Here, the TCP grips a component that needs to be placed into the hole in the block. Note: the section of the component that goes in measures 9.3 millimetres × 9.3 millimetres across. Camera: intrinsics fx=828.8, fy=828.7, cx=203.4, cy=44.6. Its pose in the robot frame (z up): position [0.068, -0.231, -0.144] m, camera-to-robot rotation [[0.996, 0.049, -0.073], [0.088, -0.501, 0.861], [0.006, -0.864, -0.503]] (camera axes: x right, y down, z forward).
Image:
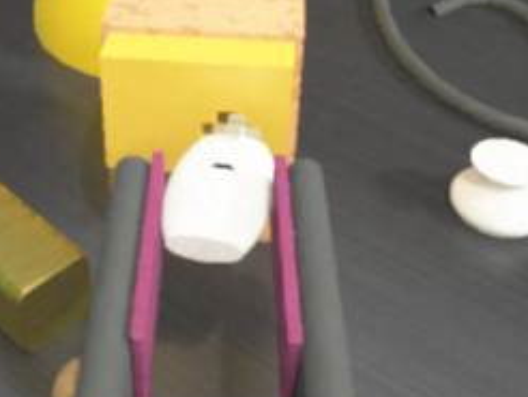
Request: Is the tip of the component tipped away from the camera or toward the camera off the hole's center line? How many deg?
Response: away, 1.0°
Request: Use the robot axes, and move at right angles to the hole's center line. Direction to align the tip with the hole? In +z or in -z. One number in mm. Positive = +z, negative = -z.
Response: -4
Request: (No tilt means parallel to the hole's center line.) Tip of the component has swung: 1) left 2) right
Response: 2
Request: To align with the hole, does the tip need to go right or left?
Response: left
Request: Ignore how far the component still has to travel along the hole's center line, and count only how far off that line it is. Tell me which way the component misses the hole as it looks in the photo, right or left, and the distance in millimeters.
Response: Right, 2 millimeters
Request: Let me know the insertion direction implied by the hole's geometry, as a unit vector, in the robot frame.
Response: [0.01, 1.00, 0.00]
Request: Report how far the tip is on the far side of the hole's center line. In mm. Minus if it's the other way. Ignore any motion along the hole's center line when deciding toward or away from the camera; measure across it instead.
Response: -4
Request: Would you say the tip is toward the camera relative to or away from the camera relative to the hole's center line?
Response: toward
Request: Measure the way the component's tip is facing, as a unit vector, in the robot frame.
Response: [0.11, 0.99, -0.03]
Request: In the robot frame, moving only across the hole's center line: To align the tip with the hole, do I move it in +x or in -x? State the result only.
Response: -x
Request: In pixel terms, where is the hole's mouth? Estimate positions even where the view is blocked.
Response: (226, 133)
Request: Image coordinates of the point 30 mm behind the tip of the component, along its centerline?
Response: (208, 232)
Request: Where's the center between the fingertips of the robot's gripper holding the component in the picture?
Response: (218, 187)
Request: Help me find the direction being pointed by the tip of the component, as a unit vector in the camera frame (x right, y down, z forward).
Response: [0.20, -0.47, 0.86]
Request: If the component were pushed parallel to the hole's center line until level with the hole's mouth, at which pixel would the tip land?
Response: (239, 119)
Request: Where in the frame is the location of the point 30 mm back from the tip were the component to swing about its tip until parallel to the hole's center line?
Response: (226, 237)
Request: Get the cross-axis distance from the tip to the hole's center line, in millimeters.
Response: 5 mm
